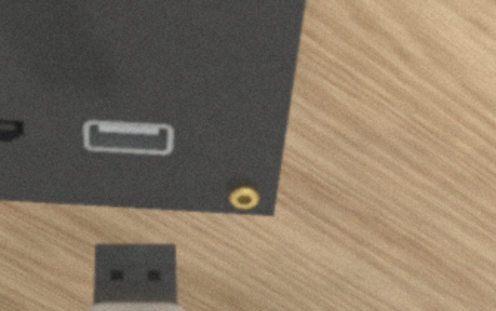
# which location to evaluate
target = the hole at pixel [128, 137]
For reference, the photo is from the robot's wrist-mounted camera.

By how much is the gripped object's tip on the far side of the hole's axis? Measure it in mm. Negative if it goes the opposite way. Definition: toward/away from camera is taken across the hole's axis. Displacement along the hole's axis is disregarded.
8
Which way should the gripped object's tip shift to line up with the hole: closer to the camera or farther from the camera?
closer
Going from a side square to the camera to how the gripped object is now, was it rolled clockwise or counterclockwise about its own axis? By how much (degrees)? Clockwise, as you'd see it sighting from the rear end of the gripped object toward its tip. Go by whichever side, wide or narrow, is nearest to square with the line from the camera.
clockwise, 0.4 deg
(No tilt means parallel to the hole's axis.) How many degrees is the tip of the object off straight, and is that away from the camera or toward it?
4.5°, away from the camera
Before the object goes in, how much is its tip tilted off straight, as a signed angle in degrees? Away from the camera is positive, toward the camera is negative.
+4.5°
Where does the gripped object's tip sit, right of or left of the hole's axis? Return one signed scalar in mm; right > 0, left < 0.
2
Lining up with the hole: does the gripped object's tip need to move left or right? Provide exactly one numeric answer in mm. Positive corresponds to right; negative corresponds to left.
-2
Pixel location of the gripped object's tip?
(135, 252)
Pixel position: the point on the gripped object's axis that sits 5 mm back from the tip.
(135, 282)
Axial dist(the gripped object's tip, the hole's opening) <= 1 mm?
no
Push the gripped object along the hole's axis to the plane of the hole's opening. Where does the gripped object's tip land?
(139, 173)
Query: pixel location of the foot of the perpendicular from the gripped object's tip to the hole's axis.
(122, 215)
